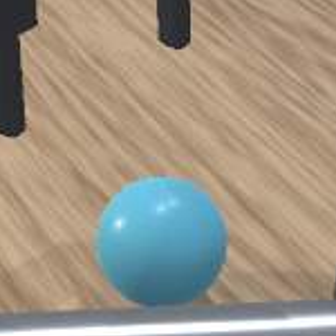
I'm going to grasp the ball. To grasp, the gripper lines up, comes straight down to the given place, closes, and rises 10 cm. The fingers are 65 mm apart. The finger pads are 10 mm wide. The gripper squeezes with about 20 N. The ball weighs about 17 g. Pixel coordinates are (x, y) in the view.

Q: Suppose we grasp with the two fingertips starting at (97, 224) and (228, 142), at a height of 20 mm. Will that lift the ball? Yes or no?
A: No
